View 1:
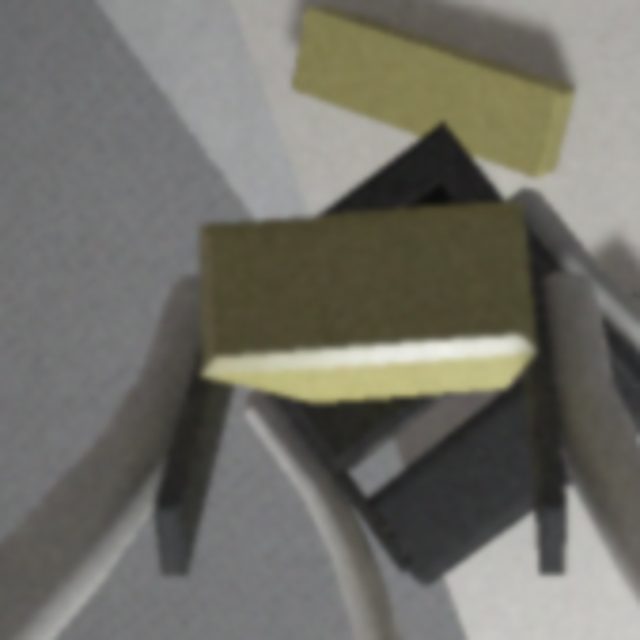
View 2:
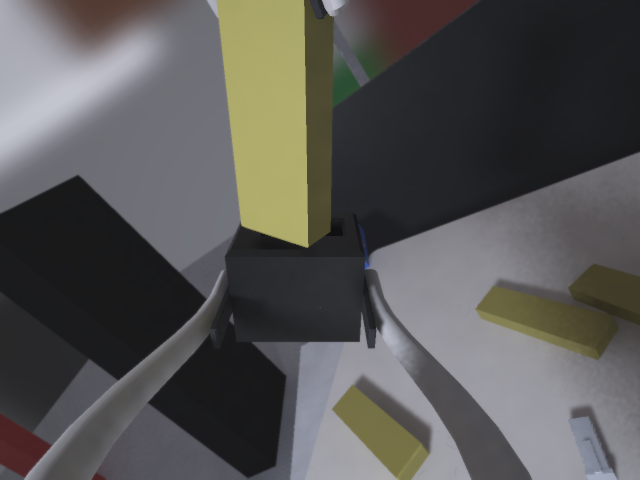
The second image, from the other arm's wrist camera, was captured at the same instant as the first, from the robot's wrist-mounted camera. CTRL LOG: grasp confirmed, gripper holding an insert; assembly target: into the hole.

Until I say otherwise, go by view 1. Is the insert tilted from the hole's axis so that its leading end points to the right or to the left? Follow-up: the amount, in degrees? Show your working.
Leading end at (407, 351)
50 mm back along its center line: (389, 323)
If it were straight, that would be at (389, 323)
The difference has a component of 0.0 px to the right
At about 9.17 px/mm, that's 0.0 / 9.17 = 0.0 mm
Its back end leans asin(0.0 / 50) = 0° that way
Final answer: 0°
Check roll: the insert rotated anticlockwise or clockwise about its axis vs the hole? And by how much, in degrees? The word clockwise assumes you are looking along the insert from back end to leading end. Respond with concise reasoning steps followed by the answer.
Across its leading end, its midline runs from (321, 357) to (492, 345)
Matched to the hole, that would run from (338, 403) to (474, 299)
So it's rolled about 33° clockwise
Final answer: clockwise, 33°
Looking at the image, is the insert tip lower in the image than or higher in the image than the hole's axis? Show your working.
Leading end at (407, 351), hole at (393, 268)
Gap along the axis ≈ 3.5 mm
Pushed straight in, it lands at (408, 352)
Its miss has a component of 83.8 px toward the bottom of the picture
Scale that way ≈ 6.78 px/mm
Offset = 83.8 / 6.78 = 12.4 mm
Final answer: lower
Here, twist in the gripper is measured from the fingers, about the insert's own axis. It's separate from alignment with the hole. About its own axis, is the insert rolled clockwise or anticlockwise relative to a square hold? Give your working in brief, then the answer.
Across its leading end, its midline runs from (321, 357) to (492, 345)
Square in the fingers, that would run from (321, 351) to (492, 351)
So it's rolled about 4° anticlockwise
Final answer: anticlockwise
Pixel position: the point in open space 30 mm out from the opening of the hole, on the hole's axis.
(381, 241)
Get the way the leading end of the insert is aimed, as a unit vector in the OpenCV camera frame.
[0.01, 0.23, 0.97]
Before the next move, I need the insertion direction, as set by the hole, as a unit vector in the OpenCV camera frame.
[0.01, 0.23, 0.97]
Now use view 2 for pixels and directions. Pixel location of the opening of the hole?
(304, 226)
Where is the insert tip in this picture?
(285, 231)
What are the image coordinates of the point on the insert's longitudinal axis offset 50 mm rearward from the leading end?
(277, 62)
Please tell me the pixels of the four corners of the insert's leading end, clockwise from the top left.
(246, 228), (266, 217), (325, 235), (307, 248)
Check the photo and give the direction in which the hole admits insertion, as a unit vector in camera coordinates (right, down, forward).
[0.00, 0.89, 0.46]
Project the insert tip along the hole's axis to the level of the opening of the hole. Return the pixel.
(285, 241)
